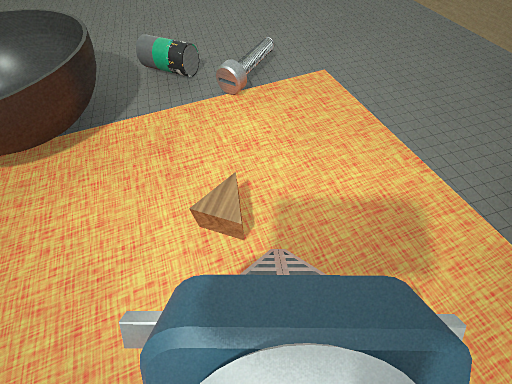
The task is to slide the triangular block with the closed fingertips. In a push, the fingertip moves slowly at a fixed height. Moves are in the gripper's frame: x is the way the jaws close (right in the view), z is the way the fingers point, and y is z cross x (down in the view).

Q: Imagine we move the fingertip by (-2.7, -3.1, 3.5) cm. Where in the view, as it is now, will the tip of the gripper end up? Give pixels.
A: (236, 189)

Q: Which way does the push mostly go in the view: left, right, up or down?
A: up

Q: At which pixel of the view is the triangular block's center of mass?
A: (225, 210)

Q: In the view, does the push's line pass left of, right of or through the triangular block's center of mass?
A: Right of it

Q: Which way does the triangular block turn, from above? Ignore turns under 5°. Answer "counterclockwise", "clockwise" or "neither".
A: counterclockwise

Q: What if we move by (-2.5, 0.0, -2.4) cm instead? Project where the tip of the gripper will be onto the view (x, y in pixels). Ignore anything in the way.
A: (229, 280)

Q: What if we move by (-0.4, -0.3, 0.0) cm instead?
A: (271, 250)
